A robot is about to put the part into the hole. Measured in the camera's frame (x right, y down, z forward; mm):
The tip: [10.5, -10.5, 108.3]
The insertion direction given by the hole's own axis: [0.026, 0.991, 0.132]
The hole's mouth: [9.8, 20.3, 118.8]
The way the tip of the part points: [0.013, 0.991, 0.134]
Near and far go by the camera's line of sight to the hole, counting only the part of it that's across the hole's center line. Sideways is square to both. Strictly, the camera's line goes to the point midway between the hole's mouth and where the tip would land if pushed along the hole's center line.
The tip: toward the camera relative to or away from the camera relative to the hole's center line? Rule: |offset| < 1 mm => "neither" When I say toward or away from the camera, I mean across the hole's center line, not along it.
Toward

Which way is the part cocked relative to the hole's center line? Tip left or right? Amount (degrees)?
1 degree left

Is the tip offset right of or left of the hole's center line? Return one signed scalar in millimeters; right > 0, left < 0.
2.0
